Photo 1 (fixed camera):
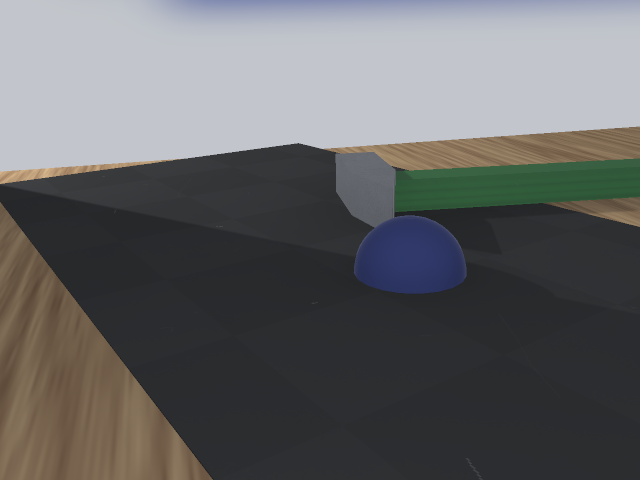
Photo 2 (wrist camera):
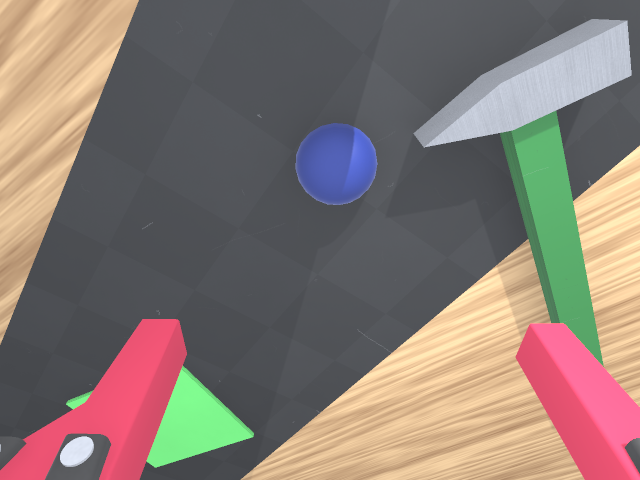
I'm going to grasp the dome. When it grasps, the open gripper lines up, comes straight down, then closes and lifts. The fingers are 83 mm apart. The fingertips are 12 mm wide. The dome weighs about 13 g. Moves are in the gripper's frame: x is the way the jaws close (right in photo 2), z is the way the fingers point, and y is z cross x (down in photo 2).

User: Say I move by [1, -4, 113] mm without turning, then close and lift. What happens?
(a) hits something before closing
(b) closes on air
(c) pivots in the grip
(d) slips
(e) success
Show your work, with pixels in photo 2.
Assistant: Open fingertips: [253, 160] and [421, 163]
Their height above the table: 15 mm
Way in: clear.
The fingers overlap it by 7 mm from their tips.
They meet a corner or a slope.
That's too steep for friction to hold.
Answer: d

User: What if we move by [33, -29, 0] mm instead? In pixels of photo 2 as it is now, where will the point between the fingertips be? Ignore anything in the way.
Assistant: [524, 242]

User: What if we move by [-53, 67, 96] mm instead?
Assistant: [236, 294]

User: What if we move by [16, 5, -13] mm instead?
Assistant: [430, 398]

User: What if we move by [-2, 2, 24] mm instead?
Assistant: [341, 285]

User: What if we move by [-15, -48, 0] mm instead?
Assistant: [287, 147]

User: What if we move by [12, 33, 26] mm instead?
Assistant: [376, 352]

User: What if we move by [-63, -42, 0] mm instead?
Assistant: [26, 173]

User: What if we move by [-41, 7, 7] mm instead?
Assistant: [197, 336]
